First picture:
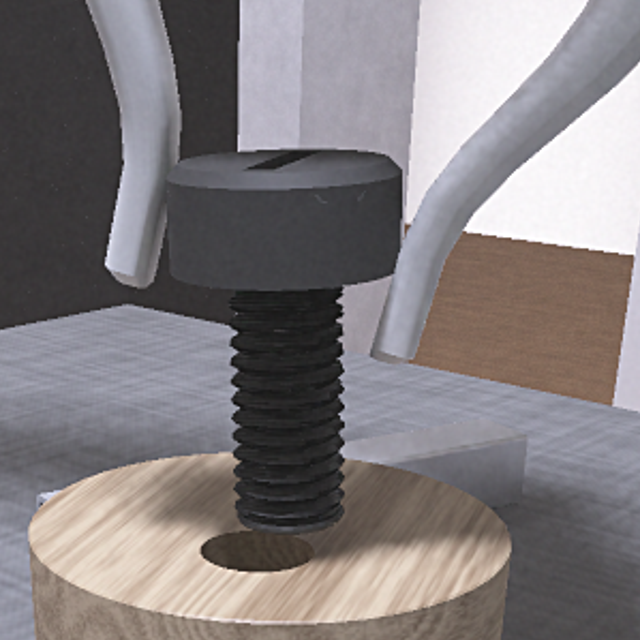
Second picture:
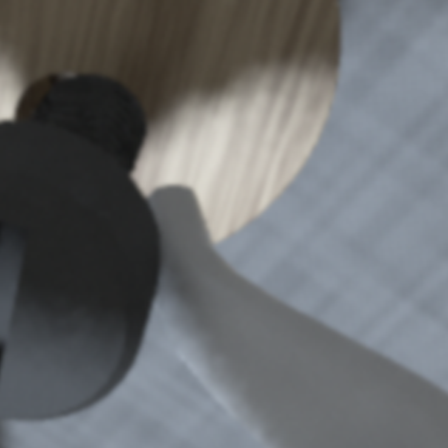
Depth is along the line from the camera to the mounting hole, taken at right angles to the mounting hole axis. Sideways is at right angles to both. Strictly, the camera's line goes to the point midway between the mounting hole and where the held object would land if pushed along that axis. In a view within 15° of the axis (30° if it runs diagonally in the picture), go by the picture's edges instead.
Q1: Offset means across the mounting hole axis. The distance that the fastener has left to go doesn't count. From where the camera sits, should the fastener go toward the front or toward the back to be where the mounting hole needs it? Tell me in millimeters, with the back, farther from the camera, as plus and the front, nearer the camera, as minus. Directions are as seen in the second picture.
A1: +5.1 mm
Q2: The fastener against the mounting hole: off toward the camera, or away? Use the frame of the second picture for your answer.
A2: toward the camera
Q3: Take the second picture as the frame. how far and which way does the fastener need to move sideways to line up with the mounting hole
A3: 3.8 mm left
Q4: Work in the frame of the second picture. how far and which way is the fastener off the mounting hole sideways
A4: 3.8 mm right
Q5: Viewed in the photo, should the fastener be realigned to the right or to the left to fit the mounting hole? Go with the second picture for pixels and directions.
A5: Left
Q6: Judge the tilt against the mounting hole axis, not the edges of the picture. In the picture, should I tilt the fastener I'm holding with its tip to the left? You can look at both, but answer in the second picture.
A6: Yes
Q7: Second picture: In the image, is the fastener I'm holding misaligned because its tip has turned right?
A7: Yes
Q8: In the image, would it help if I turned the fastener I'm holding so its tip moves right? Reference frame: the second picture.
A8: No
